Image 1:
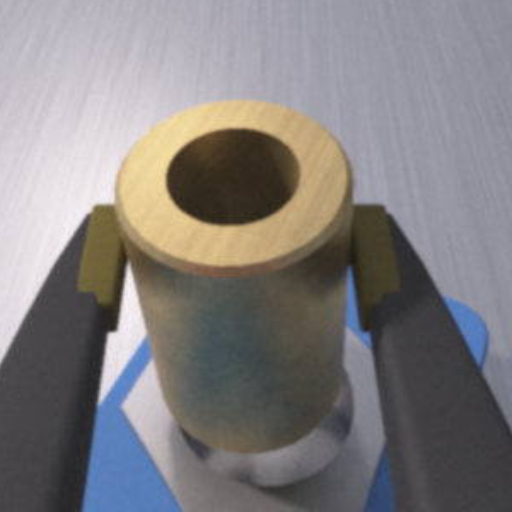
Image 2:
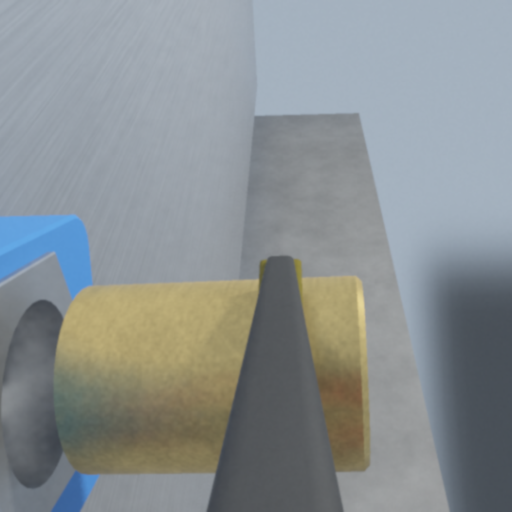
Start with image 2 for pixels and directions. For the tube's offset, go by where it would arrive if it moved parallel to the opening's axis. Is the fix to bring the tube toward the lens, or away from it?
Away from the lens, 1.9 mm.

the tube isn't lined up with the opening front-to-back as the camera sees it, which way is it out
forward, toward the camera

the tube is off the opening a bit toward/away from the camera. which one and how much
toward, 1.9 mm

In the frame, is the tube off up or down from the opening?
up

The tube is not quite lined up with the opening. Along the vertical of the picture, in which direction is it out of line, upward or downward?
Upward

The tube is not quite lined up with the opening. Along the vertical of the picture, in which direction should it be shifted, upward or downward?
Downward

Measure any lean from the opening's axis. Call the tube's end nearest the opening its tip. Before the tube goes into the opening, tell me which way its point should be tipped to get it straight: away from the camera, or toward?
Toward
